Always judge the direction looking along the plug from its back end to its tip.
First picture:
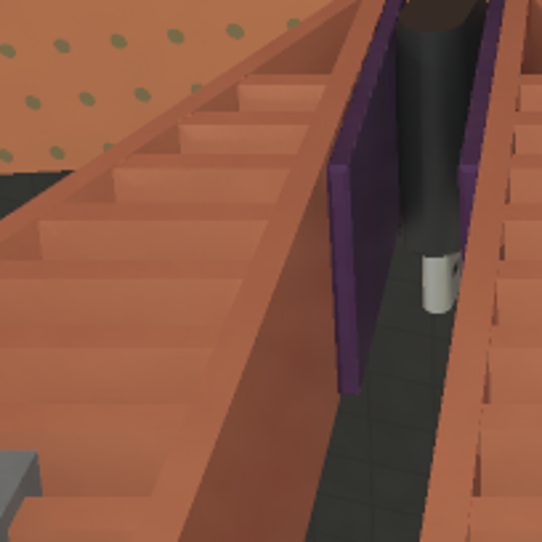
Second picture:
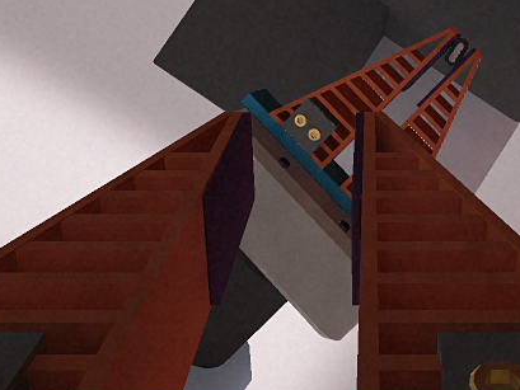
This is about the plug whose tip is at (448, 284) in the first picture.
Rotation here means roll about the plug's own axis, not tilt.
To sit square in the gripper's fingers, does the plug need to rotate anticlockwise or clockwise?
Anticlockwise
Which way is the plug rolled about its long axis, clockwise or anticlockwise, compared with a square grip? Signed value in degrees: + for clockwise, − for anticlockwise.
12
